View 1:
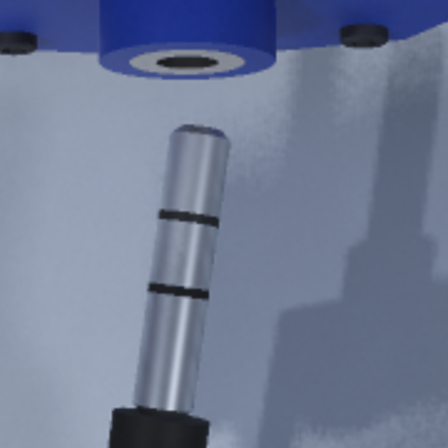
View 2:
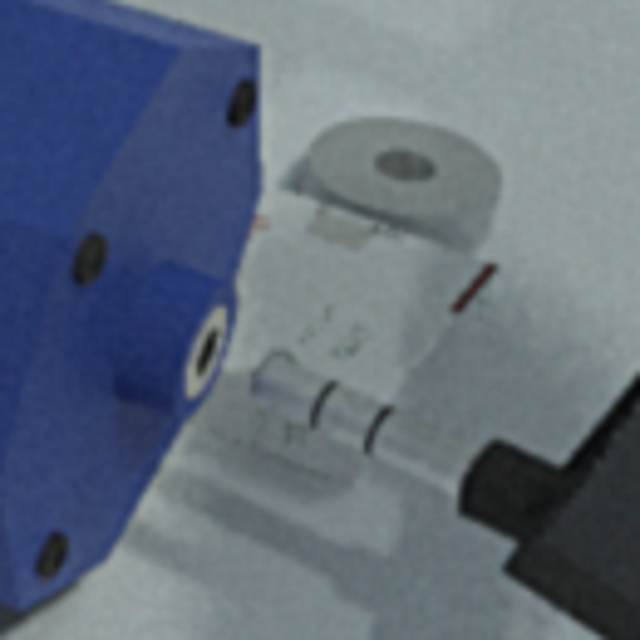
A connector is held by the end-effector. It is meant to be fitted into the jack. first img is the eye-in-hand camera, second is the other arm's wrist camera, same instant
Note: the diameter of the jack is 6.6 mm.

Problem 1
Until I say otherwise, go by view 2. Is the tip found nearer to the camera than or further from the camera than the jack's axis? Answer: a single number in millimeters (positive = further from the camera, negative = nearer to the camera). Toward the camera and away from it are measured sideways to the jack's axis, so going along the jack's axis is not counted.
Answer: 2
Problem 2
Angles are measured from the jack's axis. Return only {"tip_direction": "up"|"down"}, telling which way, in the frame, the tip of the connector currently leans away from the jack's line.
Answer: {"tip_direction": "up"}
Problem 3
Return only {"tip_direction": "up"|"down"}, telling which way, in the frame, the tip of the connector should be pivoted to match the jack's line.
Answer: {"tip_direction": "down"}
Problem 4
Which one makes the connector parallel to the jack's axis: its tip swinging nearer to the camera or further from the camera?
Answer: nearer
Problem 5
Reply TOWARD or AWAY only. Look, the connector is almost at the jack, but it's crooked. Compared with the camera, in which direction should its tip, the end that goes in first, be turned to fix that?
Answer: TOWARD
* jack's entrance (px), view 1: [187, 62]
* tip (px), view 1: [201, 129]
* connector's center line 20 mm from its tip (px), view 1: [174, 320]
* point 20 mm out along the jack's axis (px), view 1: [187, 255]
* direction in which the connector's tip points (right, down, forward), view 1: [0.14, -0.99, -0.01]
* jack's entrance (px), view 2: [206, 352]
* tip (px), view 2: [260, 375]
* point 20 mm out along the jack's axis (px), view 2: [359, 406]
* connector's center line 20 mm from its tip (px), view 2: [403, 441]
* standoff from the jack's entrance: 7 mm
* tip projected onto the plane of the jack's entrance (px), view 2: [209, 357]
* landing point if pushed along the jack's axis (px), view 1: [201, 65]
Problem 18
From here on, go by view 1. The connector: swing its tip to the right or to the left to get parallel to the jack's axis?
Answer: left
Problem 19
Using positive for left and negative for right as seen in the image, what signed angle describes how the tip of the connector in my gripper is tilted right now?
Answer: -8.5°
